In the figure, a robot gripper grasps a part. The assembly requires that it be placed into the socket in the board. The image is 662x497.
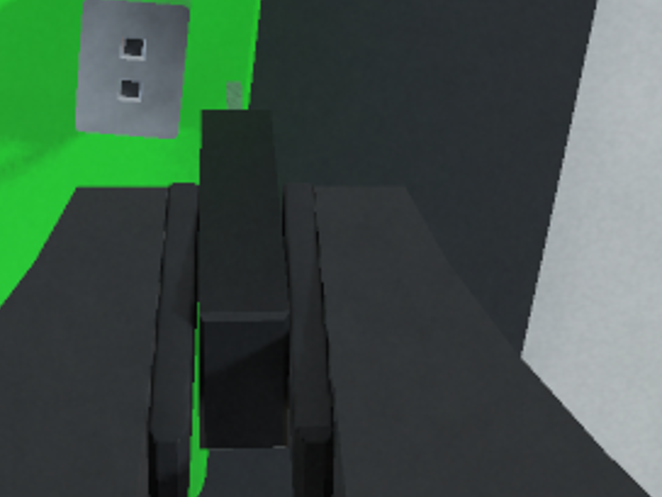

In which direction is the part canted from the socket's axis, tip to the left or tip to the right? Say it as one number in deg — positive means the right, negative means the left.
-1
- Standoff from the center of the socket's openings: 3.9 mm
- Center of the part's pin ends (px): (233, 111)

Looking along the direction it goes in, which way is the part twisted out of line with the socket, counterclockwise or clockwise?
It's twisted 6° counterclockwise out of line.

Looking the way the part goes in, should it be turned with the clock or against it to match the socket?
With it
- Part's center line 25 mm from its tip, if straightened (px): (233, 382)

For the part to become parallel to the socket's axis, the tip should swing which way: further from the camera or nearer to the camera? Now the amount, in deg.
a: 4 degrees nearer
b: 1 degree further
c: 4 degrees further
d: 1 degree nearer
a
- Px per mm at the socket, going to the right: 13.7
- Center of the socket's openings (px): (131, 69)
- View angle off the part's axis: 29 degrees
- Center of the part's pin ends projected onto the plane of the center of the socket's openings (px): (233, 81)
